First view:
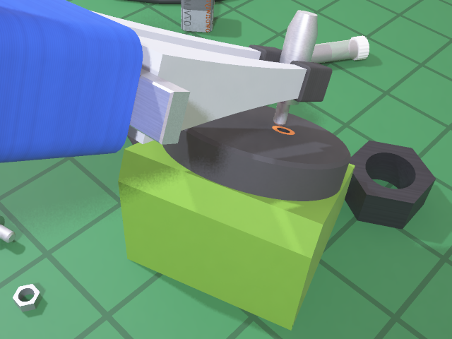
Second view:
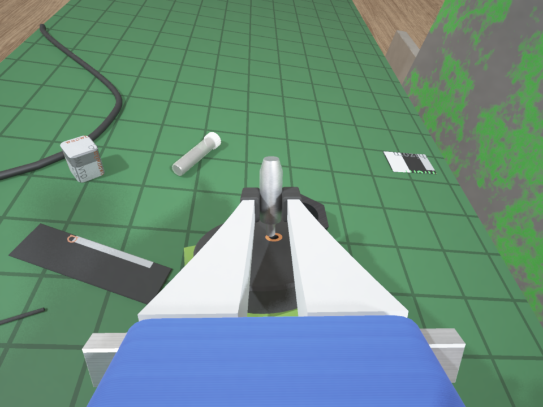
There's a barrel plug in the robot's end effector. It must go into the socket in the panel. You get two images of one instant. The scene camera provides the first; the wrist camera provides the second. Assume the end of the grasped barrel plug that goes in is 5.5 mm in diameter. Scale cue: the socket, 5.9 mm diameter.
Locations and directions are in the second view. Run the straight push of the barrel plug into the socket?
Not yet. Tilt the barrel plug's back end 4.5 deg away from the camera, pivoting on its tip. Move the barrel plug 2.0 mm right and 1.8 mm away from the camera. Then guide it straight in.
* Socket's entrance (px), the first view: [283, 130]
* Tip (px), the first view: [278, 123]
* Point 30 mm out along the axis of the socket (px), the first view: [303, 62]
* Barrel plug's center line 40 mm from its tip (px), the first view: [302, 31]
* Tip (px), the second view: [270, 235]
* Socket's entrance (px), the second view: [273, 237]
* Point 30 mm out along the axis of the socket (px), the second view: [273, 190]
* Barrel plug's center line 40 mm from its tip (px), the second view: [271, 171]
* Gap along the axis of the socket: 2.4 mm
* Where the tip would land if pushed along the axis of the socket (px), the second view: [270, 238]
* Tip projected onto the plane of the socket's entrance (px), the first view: [277, 128]
